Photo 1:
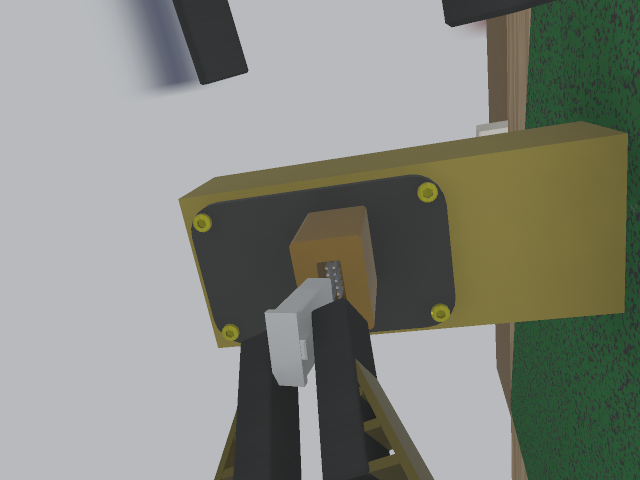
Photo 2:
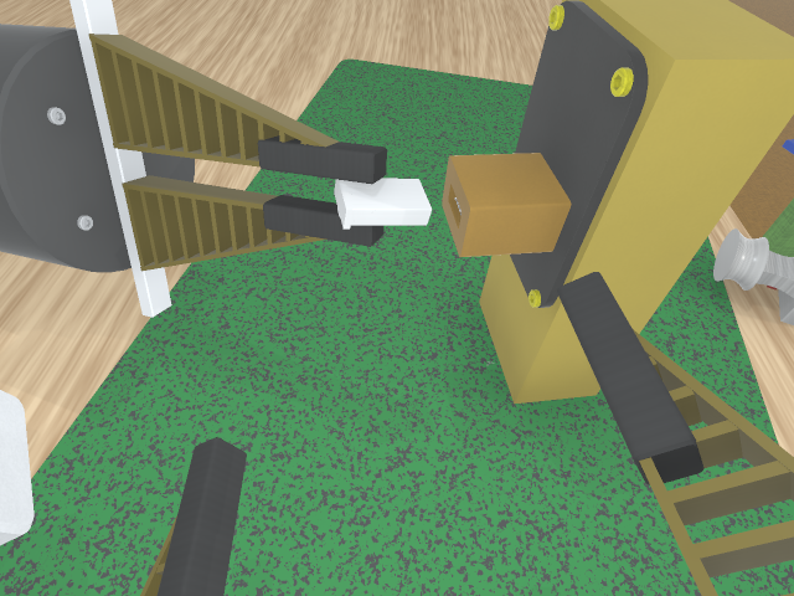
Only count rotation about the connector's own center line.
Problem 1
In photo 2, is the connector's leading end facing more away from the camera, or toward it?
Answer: away
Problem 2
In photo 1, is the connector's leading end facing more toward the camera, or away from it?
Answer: away
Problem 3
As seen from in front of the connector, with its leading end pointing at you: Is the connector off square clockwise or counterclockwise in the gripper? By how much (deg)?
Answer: 23° counterclockwise
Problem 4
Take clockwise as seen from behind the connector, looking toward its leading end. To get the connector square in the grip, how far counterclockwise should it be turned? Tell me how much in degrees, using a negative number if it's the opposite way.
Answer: 23
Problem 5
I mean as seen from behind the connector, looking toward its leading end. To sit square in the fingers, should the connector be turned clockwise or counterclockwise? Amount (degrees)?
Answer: 23° counterclockwise
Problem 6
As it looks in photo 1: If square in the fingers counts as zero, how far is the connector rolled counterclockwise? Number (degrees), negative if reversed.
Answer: -23
